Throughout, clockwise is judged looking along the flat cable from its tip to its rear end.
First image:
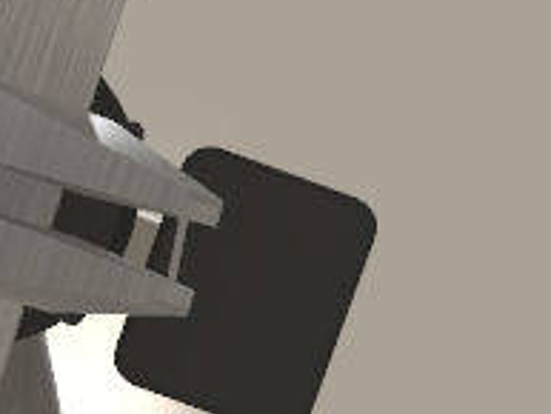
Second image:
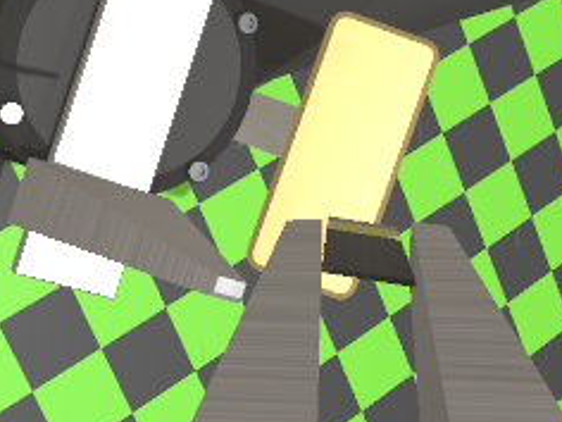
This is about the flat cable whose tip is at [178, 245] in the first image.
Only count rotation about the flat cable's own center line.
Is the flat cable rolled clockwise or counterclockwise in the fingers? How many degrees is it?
counterclockwise, 7°
